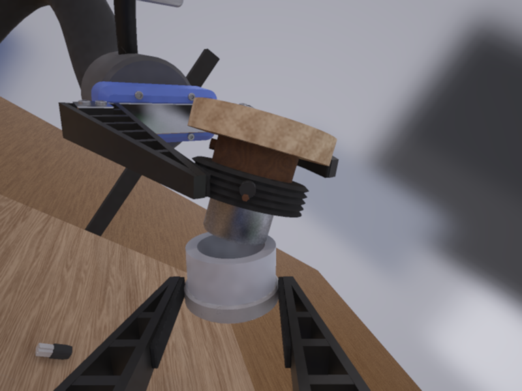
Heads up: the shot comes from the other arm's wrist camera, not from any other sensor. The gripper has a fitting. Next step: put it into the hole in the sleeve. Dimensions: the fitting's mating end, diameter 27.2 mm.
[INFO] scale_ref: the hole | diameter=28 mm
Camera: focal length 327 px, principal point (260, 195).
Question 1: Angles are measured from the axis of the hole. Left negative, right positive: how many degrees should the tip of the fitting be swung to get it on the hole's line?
16°
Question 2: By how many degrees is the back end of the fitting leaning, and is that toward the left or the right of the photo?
16°, toward the right.
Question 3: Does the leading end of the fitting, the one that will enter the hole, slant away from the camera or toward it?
toward
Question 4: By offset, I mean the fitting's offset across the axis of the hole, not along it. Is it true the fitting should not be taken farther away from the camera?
Yes
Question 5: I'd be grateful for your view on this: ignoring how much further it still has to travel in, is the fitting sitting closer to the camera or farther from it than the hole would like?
farther
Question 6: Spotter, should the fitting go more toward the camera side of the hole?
Yes
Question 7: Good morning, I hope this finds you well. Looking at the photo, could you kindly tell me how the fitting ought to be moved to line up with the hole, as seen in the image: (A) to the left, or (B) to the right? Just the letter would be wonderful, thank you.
A
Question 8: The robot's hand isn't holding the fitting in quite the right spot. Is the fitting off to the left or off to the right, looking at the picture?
It's off to the right.
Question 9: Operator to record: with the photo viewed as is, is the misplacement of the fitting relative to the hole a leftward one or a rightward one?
Rightward
